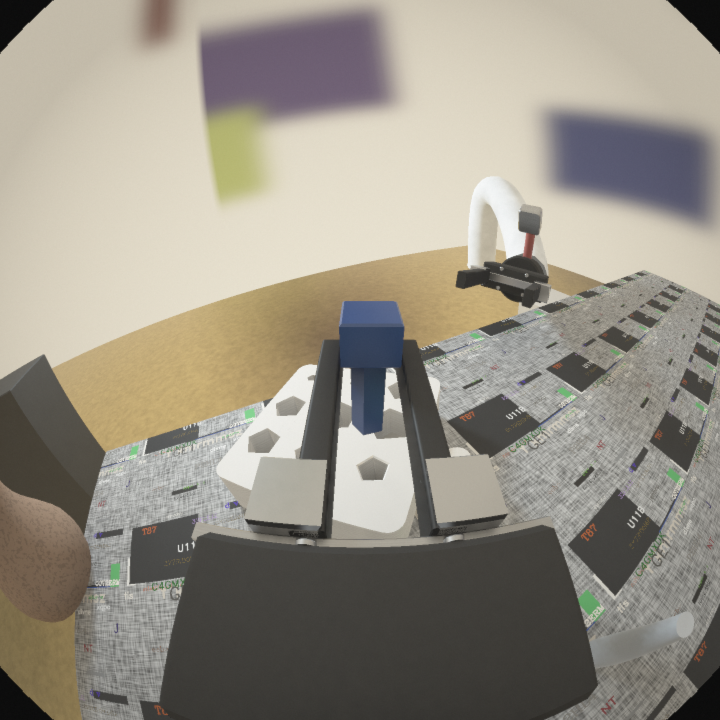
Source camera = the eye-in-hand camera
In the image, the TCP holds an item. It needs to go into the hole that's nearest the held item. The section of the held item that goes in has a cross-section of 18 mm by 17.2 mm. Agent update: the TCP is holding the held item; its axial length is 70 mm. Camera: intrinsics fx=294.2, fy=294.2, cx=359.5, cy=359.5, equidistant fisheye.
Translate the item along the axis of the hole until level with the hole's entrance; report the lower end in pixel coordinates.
[374, 468]
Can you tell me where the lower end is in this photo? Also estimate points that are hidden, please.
[368, 424]
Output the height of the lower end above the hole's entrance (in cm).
4.23
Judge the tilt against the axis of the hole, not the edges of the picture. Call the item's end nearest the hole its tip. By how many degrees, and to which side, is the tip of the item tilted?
6.6° to the left
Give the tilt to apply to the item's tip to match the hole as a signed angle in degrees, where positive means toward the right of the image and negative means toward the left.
+6.6°
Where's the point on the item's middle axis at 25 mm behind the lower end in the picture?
[369, 391]
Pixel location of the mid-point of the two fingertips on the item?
[369, 354]
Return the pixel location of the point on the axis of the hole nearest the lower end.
[366, 425]
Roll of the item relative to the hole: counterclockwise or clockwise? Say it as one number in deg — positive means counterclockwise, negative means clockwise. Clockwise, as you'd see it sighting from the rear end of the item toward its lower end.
19.9
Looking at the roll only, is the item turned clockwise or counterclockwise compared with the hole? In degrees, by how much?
19.9° counterclockwise
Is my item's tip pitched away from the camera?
Yes.
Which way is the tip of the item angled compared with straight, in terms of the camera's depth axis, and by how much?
Away from the camera, 2.0°
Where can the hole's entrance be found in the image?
[372, 468]
